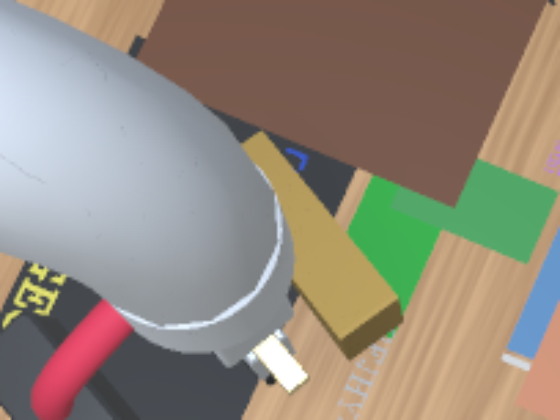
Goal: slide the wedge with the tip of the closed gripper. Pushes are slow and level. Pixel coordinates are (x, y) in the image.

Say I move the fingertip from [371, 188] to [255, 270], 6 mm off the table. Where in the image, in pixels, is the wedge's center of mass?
[322, 264]

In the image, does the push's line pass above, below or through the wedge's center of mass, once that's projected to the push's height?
Above it

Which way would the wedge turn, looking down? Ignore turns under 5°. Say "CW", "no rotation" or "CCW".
CCW
